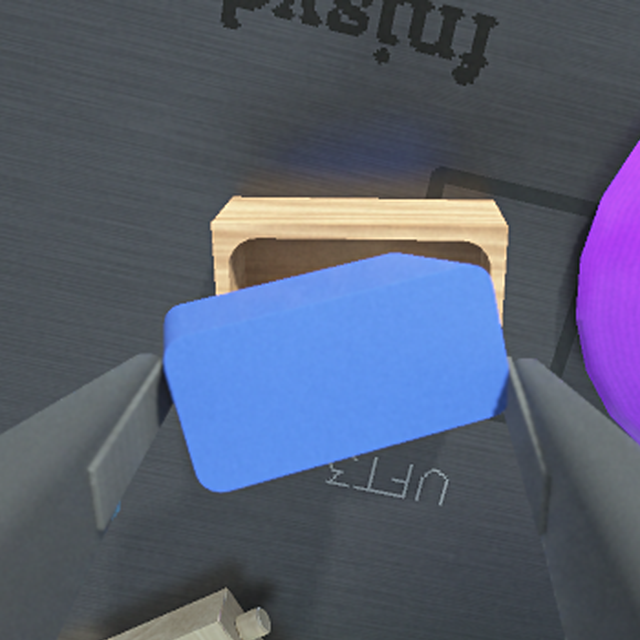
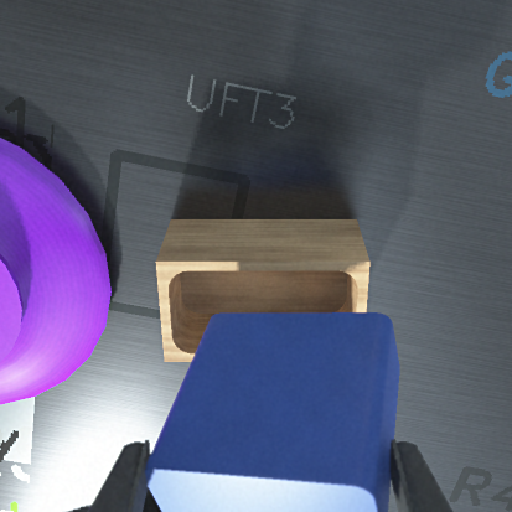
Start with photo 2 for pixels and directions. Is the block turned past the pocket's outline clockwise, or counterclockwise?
counterclockwise

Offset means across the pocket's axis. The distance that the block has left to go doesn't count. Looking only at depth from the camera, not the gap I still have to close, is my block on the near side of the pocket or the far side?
It's on the near side.

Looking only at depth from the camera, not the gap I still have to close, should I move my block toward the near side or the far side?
Toward the far side.

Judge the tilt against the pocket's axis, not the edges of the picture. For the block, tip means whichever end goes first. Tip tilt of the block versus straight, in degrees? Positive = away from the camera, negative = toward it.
-11°

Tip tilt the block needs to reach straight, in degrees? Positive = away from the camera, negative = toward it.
+11°

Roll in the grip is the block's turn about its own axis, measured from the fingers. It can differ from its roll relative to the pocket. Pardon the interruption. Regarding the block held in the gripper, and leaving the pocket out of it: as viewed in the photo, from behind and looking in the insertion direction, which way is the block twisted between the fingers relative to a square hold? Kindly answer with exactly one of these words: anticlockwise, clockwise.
anticlockwise

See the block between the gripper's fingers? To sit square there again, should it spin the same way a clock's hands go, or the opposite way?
It should spin the same way as a clock's hands, by 13°.

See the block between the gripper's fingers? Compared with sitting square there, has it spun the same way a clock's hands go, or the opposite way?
It has spun the opposite way to a clock's hands, by 13°.

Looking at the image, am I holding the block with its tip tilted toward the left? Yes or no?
No

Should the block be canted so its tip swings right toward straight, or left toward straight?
Left

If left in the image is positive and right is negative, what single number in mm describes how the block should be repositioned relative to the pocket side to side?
+9.8 mm

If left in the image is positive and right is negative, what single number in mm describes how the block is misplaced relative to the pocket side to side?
-9.8 mm
